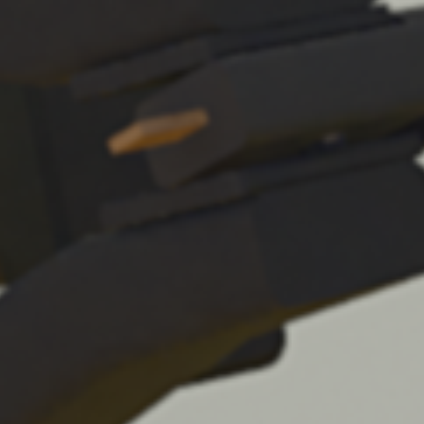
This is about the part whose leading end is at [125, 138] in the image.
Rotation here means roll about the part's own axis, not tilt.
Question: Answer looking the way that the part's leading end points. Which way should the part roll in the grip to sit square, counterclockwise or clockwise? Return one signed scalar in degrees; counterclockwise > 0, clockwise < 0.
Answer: 9.4
